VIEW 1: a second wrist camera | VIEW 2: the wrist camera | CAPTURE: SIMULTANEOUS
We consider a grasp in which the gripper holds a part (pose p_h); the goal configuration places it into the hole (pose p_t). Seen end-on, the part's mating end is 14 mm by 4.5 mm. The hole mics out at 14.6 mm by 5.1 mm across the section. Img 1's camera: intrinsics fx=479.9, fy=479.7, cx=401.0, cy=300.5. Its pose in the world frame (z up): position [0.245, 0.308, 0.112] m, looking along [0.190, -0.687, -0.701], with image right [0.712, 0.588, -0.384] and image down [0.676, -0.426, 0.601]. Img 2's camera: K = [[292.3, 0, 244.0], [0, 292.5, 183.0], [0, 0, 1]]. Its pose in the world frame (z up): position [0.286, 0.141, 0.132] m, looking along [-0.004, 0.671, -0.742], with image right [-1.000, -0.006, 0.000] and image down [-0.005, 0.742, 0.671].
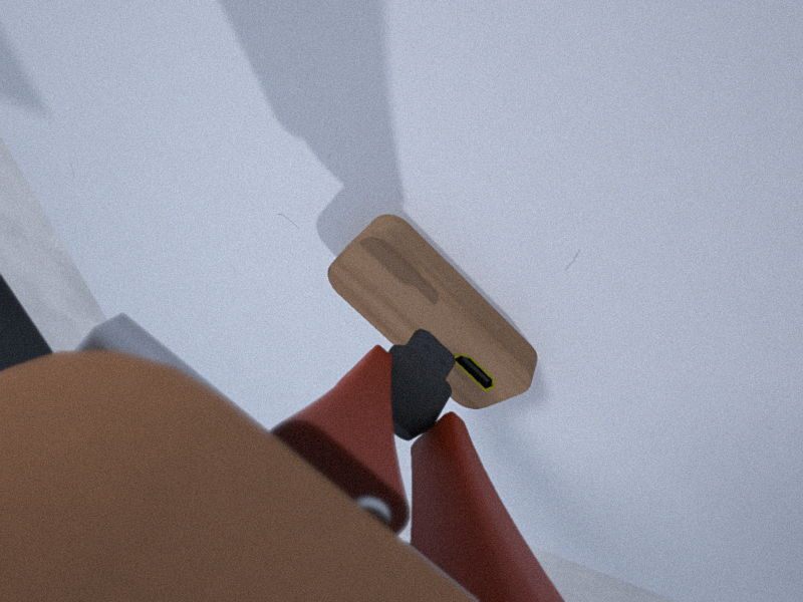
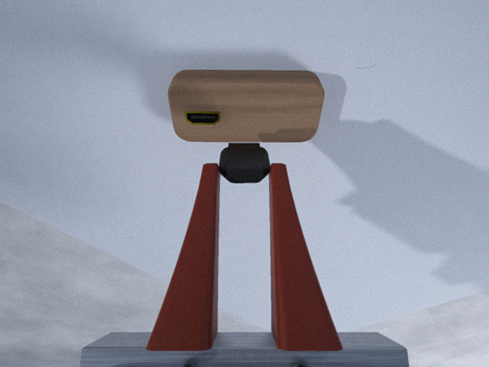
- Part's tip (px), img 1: (437, 345)
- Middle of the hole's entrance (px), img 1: (475, 371)
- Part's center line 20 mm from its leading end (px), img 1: (401, 402)
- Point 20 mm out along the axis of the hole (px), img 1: (455, 421)
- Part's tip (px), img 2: (243, 147)
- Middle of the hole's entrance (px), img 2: (202, 118)
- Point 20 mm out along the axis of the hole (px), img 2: (197, 142)
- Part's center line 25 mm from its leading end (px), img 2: (244, 174)
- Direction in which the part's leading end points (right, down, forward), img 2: [-0.01, -0.52, 0.86]
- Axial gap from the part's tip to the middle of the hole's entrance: 11 mm
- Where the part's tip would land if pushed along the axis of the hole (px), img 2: (244, 133)
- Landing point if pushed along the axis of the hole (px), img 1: (450, 319)
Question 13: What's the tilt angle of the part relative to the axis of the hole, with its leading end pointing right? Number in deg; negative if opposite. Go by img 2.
1
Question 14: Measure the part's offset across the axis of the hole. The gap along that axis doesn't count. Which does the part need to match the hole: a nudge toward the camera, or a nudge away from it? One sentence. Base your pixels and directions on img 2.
It needs a nudge toward the camera.
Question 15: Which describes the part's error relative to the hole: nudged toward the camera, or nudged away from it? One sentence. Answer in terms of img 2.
It's nudged away from the camera.
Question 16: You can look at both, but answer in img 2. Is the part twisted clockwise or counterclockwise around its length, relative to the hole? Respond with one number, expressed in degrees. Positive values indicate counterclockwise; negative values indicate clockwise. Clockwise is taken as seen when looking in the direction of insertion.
0
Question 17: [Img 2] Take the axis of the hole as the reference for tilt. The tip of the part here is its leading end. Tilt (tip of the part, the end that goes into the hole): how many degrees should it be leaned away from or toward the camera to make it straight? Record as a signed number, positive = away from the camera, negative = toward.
-11°
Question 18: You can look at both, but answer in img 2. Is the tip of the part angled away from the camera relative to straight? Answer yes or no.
yes
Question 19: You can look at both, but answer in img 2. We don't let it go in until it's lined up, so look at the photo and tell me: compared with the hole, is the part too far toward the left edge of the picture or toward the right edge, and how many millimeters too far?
Toward the right edge, 20 mm
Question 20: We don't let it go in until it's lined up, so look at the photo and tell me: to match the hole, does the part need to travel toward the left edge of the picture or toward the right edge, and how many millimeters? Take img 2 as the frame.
Toward the left edge, 20 mm
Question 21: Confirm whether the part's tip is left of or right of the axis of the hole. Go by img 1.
Left
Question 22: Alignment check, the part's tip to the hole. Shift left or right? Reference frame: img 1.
Right
